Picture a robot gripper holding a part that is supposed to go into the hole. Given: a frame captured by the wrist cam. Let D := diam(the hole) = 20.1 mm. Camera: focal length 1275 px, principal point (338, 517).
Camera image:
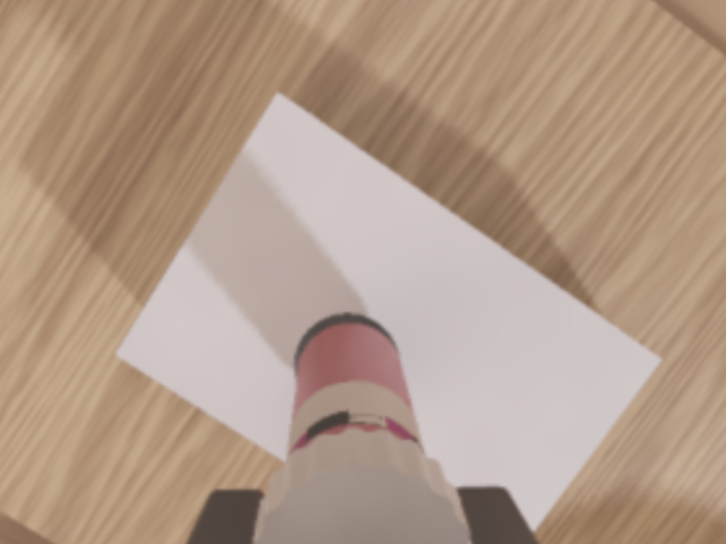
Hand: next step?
It's lined up and straight, so push it straight in.

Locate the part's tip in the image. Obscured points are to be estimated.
(349, 374)

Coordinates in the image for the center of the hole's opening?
(347, 366)

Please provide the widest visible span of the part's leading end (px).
94

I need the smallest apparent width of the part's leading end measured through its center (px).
92

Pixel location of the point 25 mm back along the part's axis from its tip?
(351, 406)

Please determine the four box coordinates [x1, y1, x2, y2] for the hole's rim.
[293, 312, 400, 418]

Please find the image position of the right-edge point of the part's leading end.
(396, 374)

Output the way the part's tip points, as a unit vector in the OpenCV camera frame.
[0.00, -0.31, 0.95]

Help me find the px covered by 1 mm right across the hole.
5.4

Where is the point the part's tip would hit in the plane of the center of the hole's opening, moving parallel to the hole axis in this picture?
(348, 364)
